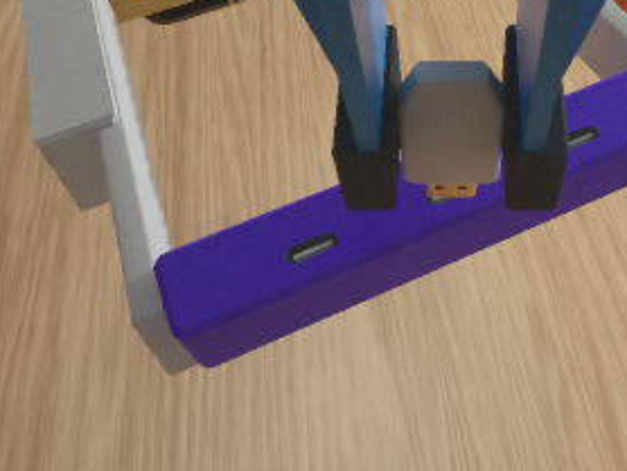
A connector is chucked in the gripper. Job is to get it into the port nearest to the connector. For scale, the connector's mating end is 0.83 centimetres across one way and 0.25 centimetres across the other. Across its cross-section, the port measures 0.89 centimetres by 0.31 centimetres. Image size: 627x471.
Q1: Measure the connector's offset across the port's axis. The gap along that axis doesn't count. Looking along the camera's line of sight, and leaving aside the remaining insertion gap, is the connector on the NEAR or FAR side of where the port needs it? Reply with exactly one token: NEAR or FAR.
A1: NEAR
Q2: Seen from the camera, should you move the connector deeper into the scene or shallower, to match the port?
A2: Deeper
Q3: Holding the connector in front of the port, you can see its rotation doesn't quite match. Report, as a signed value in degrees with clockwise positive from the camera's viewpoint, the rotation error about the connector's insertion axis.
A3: +25.5 degrees
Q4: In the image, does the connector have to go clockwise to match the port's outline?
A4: No.
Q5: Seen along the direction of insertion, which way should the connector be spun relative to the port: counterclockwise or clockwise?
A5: It should be spun counterclockwise.
